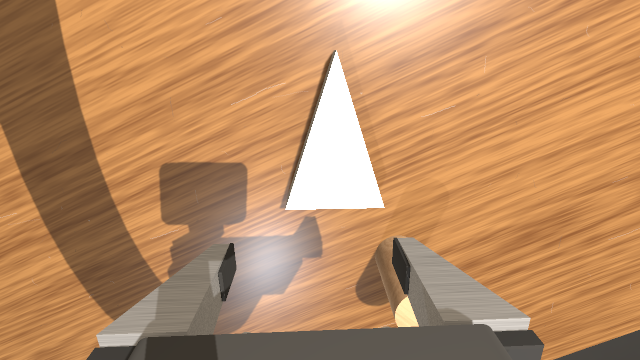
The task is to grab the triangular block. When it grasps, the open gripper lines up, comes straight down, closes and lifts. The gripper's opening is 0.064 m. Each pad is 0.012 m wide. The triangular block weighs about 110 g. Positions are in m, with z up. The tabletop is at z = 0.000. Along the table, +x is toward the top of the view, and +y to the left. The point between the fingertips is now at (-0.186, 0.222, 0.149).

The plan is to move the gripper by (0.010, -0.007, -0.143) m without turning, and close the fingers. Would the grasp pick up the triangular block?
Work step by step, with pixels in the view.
Open fingertips: (279, 144) and (360, 142)
Their height above the table: 0.006 m
Way in: a finger hits the triangular block at (364, 141).
Answer: No.

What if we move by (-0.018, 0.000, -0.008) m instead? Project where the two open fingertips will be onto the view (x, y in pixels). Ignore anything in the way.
(242, 282) and (385, 276)

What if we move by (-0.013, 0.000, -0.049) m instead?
(254, 227) and (370, 223)

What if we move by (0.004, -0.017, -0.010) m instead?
(278, 234) and (426, 229)

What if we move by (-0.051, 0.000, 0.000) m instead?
(244, 353) and (384, 347)
